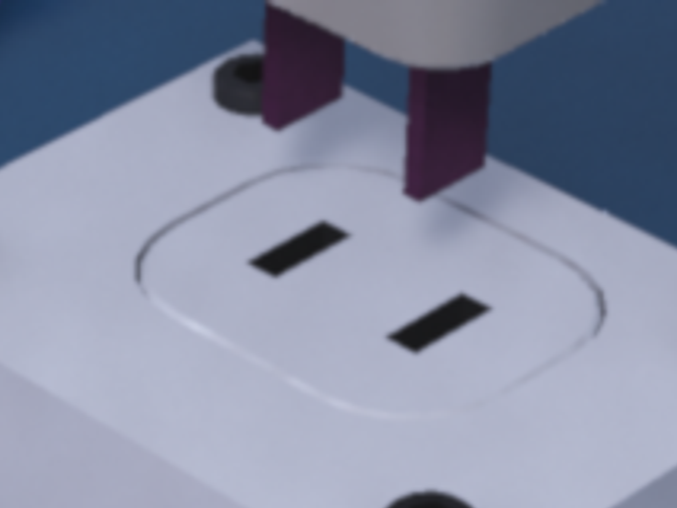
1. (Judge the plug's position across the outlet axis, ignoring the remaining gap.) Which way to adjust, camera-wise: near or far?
Near.
